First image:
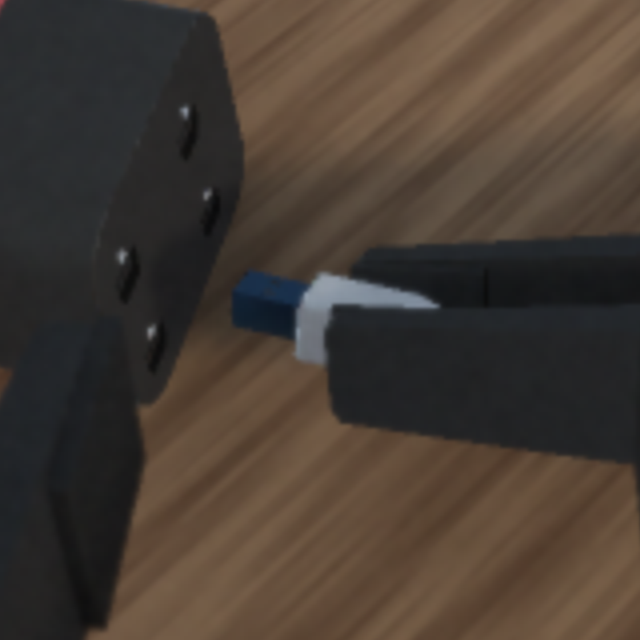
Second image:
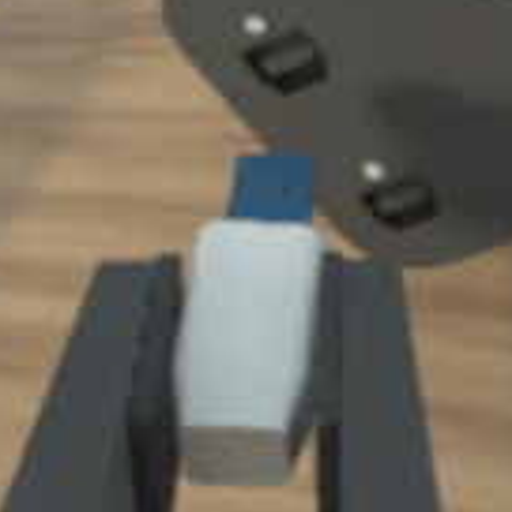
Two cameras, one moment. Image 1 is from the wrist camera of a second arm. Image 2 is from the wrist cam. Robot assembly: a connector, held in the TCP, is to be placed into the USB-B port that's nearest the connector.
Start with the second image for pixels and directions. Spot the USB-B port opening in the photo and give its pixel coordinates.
x=288, y=64
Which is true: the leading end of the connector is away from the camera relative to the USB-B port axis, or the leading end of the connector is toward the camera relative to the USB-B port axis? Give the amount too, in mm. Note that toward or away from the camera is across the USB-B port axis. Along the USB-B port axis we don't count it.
0 mm
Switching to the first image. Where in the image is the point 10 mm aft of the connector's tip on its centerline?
x=295, y=312
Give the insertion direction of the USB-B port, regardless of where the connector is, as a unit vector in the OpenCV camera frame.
[-0.98, -0.19, 0.10]
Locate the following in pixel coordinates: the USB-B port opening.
x=128, y=277
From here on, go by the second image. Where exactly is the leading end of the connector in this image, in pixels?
x=277, y=177
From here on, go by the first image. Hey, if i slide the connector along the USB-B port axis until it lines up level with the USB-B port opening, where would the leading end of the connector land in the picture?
x=130, y=273
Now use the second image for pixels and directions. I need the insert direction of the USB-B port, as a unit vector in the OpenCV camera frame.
[0.03, -0.61, 0.79]
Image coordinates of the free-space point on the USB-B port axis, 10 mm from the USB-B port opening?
x=278, y=120
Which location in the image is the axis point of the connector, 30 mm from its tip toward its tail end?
x=241, y=409
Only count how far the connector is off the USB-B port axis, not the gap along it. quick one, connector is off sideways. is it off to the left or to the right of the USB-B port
to the right
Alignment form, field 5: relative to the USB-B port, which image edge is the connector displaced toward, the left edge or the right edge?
Right edge
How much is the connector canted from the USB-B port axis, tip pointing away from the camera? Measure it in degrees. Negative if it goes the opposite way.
0
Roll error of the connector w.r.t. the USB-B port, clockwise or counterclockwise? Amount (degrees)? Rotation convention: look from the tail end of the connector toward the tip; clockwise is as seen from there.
clockwise, 32°
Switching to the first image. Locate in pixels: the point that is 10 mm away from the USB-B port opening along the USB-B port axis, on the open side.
x=183, y=290
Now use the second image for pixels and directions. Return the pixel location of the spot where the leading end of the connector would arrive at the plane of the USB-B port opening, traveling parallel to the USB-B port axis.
x=296, y=62
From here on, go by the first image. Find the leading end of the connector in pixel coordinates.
x=238, y=299
